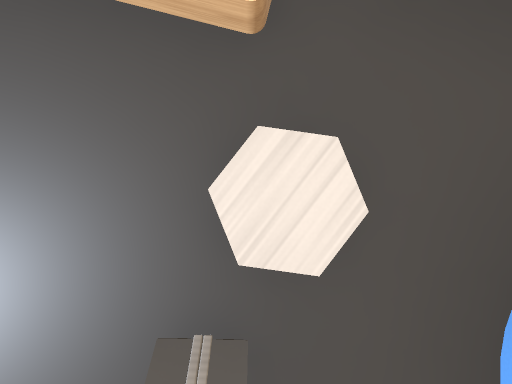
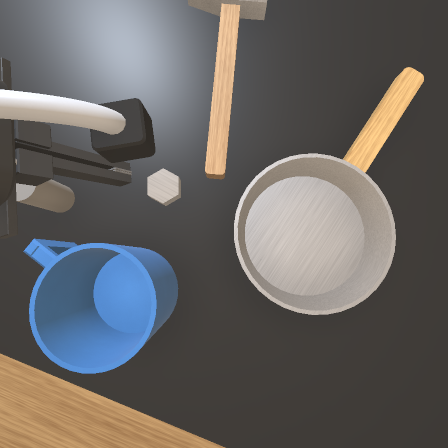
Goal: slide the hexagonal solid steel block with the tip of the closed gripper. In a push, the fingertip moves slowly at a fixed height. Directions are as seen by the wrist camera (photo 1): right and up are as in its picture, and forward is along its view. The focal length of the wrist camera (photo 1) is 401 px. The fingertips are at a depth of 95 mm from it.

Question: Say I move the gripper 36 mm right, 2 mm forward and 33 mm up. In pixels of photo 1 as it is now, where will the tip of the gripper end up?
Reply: [355, 217]

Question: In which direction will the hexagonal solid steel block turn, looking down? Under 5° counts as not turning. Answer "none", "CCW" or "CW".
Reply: CCW
